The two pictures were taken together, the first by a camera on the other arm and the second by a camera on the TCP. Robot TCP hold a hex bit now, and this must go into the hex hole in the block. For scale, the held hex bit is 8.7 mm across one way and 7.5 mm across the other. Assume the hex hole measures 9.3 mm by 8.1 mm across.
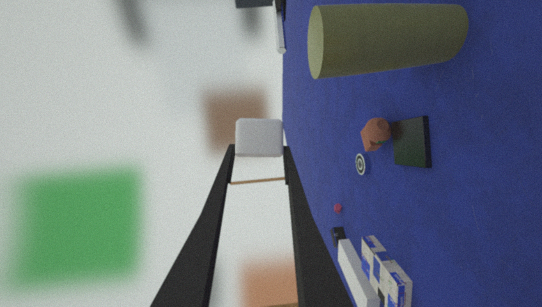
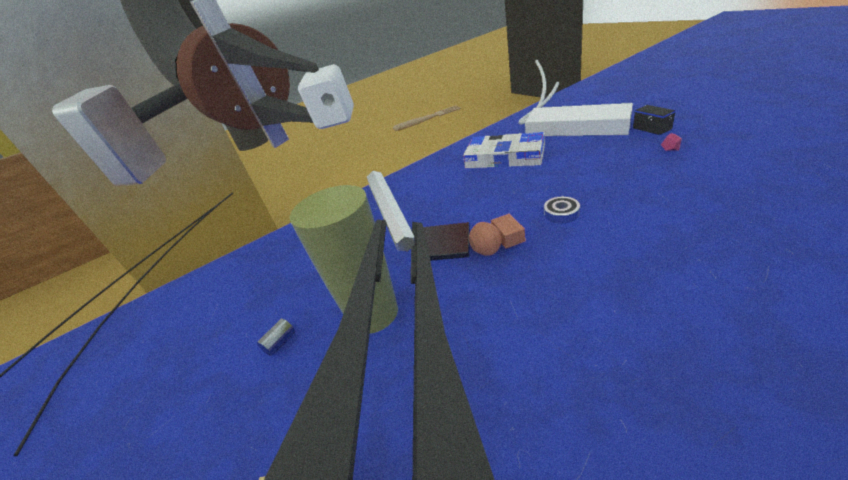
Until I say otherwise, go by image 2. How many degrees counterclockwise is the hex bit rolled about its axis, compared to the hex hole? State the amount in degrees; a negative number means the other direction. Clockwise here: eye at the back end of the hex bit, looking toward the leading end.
-6

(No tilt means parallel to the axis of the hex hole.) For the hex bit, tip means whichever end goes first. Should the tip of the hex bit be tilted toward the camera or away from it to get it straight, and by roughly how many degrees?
Toward the camera, 11°

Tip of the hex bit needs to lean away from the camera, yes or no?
No

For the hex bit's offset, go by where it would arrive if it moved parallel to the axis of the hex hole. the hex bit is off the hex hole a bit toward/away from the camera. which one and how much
away, 3 mm

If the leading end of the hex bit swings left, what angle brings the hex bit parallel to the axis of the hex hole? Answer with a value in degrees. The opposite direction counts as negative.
-12

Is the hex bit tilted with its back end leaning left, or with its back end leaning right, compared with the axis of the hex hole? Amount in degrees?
Right, 12°

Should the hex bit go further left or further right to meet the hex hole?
left
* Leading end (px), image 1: (281, 50)
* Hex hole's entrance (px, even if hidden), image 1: (255, 123)
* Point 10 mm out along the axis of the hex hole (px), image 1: (256, 109)
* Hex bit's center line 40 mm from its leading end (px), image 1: (278, 17)
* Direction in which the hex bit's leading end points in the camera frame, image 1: [0.05, 0.92, -0.38]
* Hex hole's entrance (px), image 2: (328, 99)
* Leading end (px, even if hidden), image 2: (374, 178)
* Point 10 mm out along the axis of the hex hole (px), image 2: (325, 106)
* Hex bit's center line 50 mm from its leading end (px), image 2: (398, 229)
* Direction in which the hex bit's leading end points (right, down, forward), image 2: [-0.30, -0.55, 0.78]
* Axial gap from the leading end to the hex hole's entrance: 70 mm
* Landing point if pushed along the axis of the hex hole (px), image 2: (380, 120)
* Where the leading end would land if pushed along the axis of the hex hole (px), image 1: (281, 131)

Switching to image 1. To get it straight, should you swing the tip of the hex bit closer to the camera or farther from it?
farther
